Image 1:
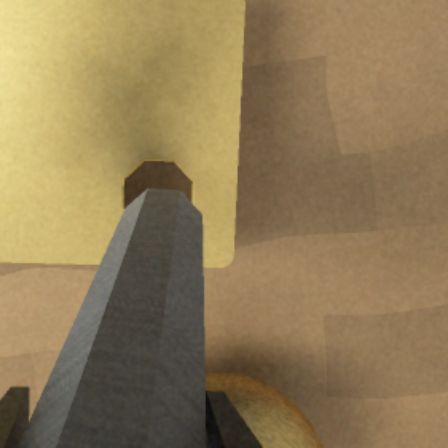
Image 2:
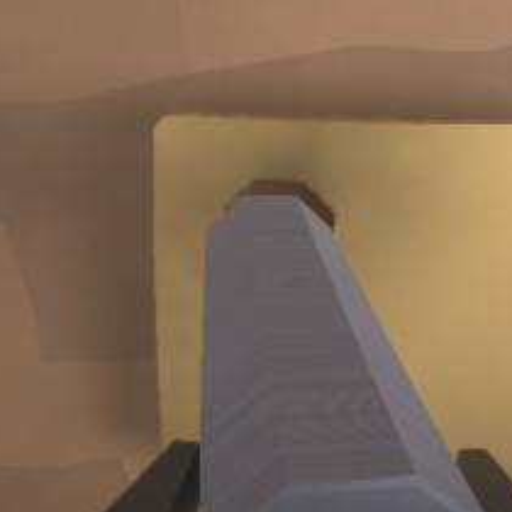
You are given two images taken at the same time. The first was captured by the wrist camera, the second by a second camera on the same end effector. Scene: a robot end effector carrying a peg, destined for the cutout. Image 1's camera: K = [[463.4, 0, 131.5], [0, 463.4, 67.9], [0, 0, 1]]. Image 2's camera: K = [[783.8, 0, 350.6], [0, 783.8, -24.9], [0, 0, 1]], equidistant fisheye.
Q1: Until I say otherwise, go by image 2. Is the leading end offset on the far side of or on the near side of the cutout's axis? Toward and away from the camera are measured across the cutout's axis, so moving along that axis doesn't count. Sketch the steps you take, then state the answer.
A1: Image 2: leading end at (268, 253), cutout at (278, 235)
Image 1: leading end at (163, 226), cutout at (158, 195)
Let g be the gap along the axis, d the offset away from image 2's camera, and s the offset to the right in image 2
s ≈ -0.9 mm
In image 2 it looks 4.2 mm out along the axis: 0.3 g + 0.96 d + 0.01 s = 4.2
In image 1 it looks 9.9 mm out along the axis: 0.33 g - 0.84 d - 0.43 s = 9.9
Solving: g = 22.3 mm, d = -2.6 mm
Final answer: near side
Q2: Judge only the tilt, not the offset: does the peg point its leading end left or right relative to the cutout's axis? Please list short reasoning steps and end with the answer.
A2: Leading end at (268, 253)
50 mm back along its center line: (291, 358)
If it were straight, that would be at (238, 355)
The difference has a component of 52.2 px right
At about 6.93 px/mm, that's 52.2 / 6.93 = 7.5 mm
Its tail end leans asin(7.5 / 50) = 9° that way, so its leading end points left
Final answer: left
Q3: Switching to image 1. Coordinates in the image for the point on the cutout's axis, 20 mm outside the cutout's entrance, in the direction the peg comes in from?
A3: (161, 216)
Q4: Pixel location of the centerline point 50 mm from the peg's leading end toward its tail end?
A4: (145, 314)
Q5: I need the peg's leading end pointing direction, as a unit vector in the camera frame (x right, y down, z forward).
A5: [0.15, -0.06, 0.99]
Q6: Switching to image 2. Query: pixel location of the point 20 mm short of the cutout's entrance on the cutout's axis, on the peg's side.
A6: (271, 262)
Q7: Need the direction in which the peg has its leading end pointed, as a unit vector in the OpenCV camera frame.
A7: [-0.17, 0.03, 0.99]
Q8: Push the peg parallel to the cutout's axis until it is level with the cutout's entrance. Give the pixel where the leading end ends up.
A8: (277, 224)
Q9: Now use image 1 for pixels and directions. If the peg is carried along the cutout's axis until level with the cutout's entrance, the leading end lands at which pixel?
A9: (158, 202)
